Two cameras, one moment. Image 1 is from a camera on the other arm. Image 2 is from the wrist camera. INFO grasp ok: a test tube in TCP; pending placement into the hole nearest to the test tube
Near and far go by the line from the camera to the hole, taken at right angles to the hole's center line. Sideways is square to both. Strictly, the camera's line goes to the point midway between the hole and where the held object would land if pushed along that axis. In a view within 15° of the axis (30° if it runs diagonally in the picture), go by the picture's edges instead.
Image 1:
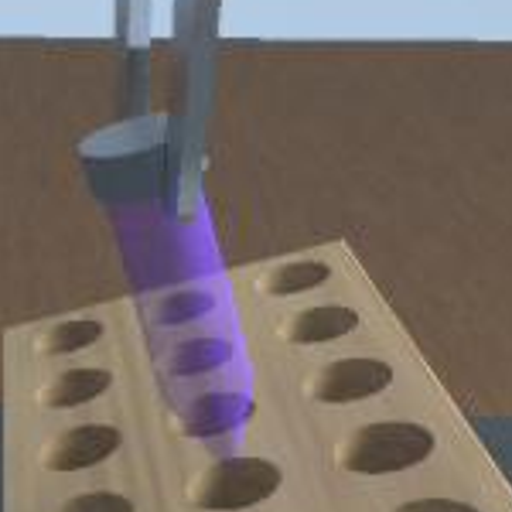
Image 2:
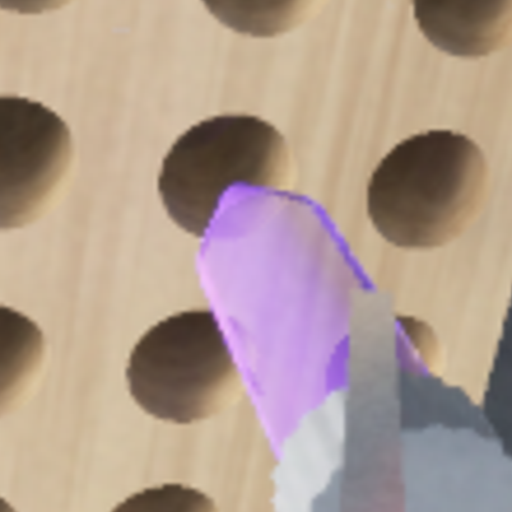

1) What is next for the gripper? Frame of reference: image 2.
It's lined up and straight, so push it straight in.

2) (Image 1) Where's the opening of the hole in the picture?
[233, 483]

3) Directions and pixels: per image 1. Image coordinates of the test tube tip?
[225, 456]

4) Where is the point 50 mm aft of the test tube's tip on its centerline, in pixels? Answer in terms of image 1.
[166, 242]

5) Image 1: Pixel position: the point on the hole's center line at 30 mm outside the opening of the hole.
[198, 358]

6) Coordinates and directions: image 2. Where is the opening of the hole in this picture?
[228, 178]

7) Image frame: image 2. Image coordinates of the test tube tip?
[238, 199]

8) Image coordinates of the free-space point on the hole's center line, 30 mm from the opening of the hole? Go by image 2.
[281, 278]

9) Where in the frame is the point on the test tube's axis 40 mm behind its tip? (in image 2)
[318, 347]

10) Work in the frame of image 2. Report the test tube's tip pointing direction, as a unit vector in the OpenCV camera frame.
[-0.31, -0.43, 0.85]

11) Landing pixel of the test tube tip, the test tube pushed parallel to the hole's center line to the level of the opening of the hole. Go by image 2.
[228, 179]

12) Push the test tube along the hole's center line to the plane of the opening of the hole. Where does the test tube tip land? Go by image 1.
[233, 483]

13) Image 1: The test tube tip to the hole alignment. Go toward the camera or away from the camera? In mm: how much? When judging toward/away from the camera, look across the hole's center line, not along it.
toward, 0.1 mm
